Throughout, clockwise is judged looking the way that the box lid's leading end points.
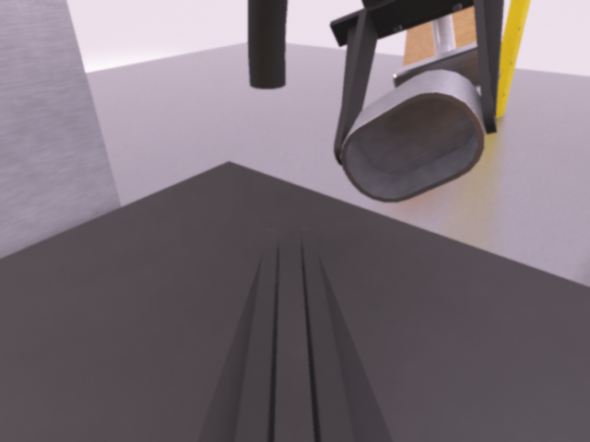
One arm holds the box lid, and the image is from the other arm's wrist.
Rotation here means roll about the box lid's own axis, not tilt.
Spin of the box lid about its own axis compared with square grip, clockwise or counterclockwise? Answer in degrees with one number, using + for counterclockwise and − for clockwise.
-16.0
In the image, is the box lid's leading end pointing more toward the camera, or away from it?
Toward
